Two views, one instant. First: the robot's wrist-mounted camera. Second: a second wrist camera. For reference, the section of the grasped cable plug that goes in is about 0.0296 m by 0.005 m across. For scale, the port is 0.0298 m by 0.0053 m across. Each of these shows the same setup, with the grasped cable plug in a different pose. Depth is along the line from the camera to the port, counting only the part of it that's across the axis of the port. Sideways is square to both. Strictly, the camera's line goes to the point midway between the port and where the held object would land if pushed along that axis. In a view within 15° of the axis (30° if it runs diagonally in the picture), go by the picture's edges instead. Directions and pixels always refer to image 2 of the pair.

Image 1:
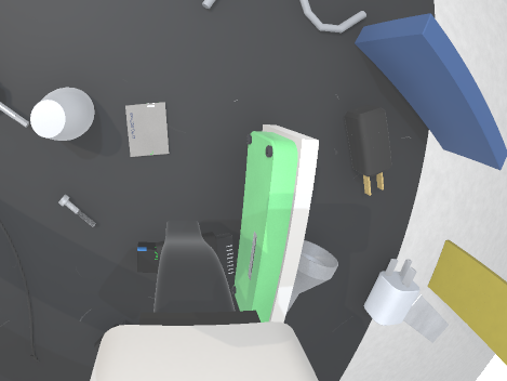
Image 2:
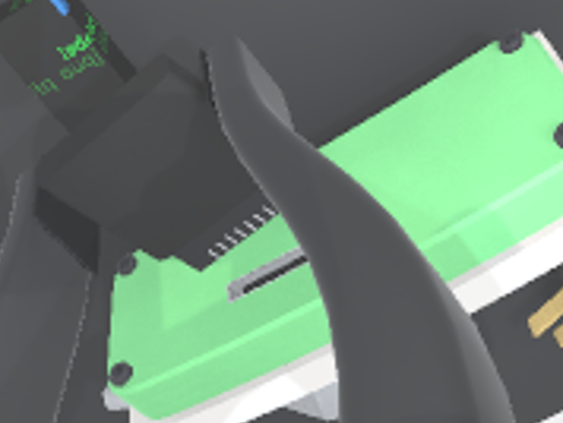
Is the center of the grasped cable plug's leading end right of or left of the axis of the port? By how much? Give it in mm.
0.2 mm left
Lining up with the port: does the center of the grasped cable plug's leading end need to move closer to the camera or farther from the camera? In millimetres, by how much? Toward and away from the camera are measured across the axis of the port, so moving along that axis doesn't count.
3.5 mm closer
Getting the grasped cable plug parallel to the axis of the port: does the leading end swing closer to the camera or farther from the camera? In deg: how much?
4° closer
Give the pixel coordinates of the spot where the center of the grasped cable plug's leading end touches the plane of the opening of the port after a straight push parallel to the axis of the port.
[279, 256]

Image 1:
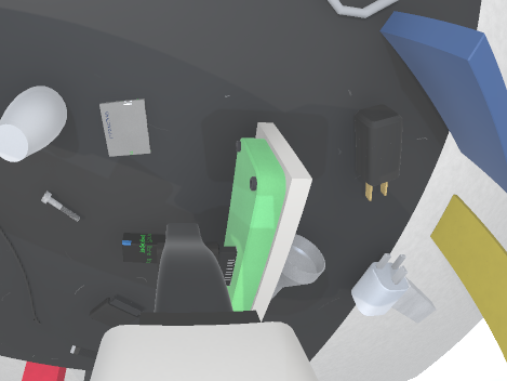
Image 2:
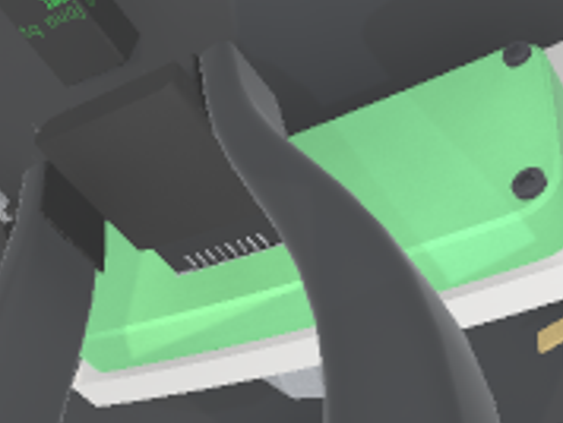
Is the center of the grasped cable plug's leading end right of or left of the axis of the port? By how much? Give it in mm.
0.0 mm
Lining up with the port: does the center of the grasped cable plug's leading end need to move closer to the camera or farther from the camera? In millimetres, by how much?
0.1 mm closer
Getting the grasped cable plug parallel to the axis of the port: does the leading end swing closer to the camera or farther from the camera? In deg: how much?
0°
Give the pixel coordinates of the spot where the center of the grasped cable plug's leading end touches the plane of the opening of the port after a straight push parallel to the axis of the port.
[235, 248]

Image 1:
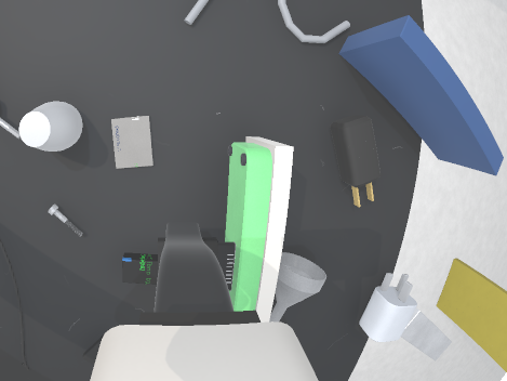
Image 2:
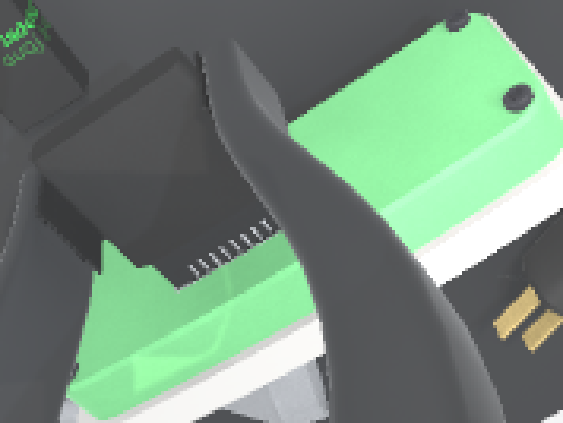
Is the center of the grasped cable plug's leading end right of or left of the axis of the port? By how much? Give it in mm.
0.1 mm right
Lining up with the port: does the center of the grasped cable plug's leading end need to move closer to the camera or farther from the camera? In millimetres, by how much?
0.0 mm
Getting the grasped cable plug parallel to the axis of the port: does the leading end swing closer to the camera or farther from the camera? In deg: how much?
0°
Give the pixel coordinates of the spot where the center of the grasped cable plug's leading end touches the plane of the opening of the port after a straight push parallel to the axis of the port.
[235, 248]

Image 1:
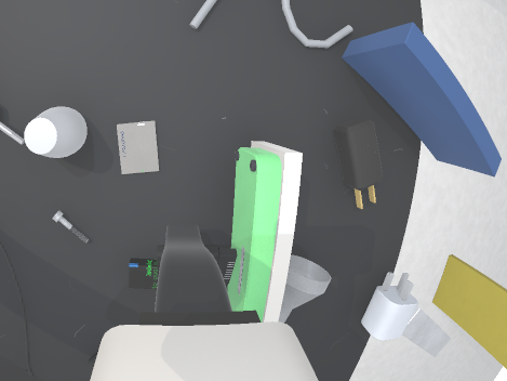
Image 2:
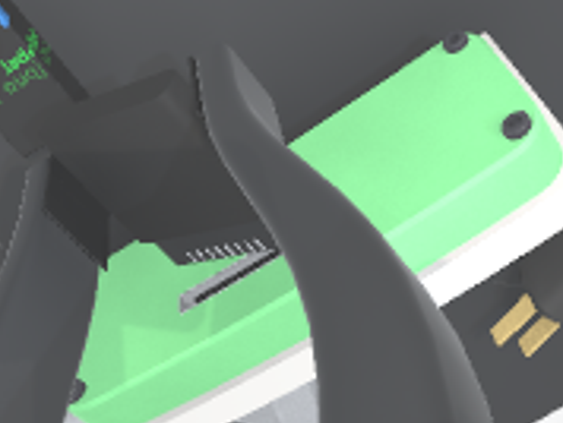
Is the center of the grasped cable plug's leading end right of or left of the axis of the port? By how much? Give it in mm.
2.8 mm right
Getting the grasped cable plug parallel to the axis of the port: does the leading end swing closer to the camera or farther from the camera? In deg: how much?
1° farther
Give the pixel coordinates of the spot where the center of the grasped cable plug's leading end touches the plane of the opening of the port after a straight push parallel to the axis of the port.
[250, 263]

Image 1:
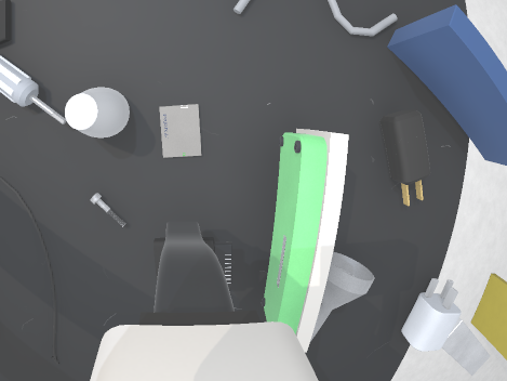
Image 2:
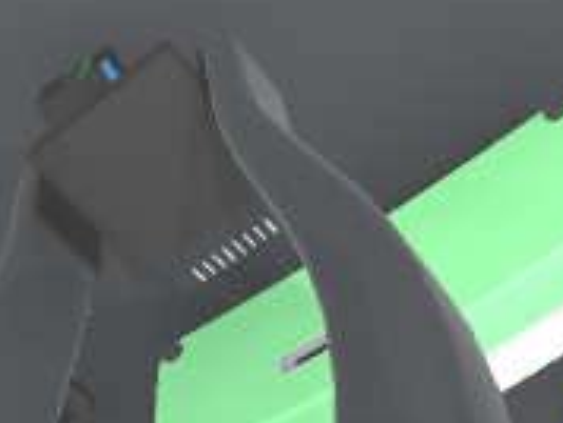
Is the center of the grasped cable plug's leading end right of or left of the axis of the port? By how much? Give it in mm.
4.5 mm left
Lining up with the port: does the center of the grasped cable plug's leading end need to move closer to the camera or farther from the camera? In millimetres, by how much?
5.8 mm closer
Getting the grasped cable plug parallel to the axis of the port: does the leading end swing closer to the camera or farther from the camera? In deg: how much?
1° farther
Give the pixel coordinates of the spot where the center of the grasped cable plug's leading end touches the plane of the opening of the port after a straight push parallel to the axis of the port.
[314, 334]

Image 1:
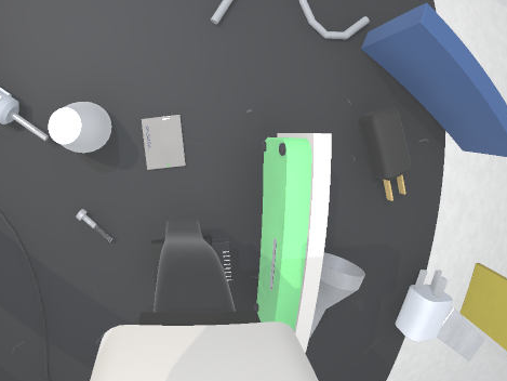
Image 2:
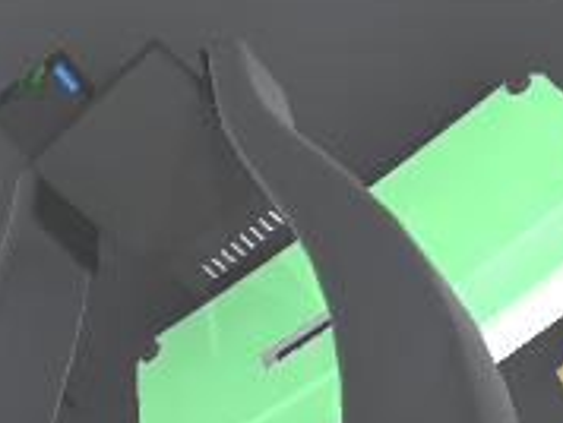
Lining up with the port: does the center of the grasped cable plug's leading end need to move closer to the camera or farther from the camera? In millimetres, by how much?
4.5 mm closer
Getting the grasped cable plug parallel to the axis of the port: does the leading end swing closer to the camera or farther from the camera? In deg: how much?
8° farther
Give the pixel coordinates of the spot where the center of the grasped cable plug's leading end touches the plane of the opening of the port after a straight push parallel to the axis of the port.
[315, 309]
